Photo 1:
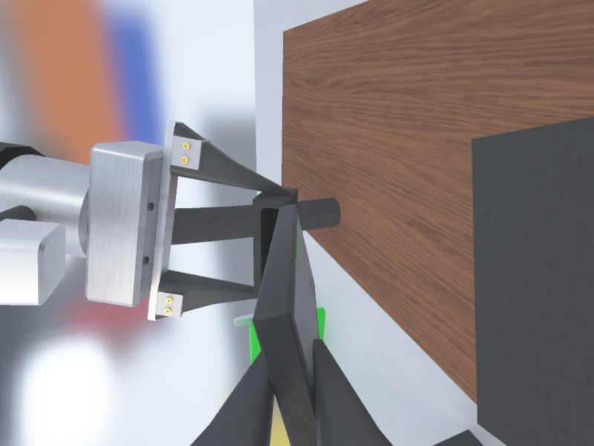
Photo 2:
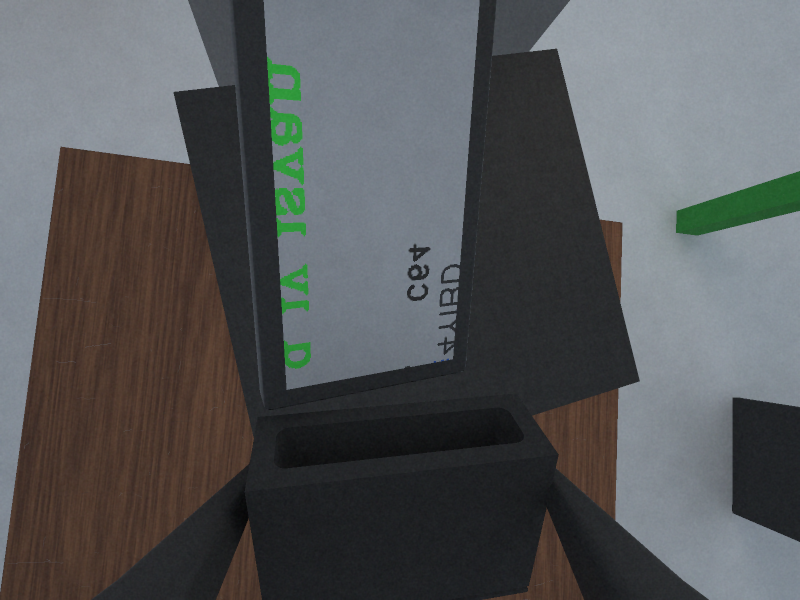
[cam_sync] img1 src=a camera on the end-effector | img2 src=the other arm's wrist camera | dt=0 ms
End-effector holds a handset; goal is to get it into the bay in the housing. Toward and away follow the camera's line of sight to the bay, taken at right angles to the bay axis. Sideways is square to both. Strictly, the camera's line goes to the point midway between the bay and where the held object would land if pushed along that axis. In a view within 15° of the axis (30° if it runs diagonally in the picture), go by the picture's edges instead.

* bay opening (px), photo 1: [270, 252]
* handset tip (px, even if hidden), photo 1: [297, 247]
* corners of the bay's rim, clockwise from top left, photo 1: [260, 207], [281, 208], [280, 293], [261, 292]
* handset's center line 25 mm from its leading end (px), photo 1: [297, 263]
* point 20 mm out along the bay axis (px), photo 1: [264, 264]
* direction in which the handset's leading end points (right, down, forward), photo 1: [0.01, -0.29, 0.96]
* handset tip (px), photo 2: [369, 381]
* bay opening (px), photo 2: [401, 434]
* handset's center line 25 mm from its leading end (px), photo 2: [369, 291]
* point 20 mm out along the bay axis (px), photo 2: [404, 361]
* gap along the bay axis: 3 mm
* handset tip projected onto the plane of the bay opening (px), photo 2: [369, 392]
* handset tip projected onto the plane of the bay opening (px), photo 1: [298, 245]
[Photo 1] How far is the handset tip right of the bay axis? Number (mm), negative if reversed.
14
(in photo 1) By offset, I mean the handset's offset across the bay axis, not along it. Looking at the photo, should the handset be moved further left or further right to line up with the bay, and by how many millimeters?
Further left, 14 mm
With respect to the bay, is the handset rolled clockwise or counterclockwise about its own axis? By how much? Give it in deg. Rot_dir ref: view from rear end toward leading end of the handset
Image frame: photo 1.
14° counterclockwise
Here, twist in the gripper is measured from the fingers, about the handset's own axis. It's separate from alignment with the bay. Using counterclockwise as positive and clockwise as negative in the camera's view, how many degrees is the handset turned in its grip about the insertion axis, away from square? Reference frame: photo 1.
+14°
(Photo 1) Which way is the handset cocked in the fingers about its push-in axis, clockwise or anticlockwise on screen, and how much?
anticlockwise, 14°
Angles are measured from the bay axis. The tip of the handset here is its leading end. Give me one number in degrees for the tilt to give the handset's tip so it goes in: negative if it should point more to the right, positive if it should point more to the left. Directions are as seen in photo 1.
-6°
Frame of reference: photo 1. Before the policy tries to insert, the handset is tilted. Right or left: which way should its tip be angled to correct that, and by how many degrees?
Right, 6 degrees
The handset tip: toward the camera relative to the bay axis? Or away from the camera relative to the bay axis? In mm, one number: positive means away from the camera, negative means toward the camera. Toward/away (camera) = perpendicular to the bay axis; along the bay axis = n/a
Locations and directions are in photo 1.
-12
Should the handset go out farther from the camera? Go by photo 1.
Yes
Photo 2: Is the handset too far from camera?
Yes
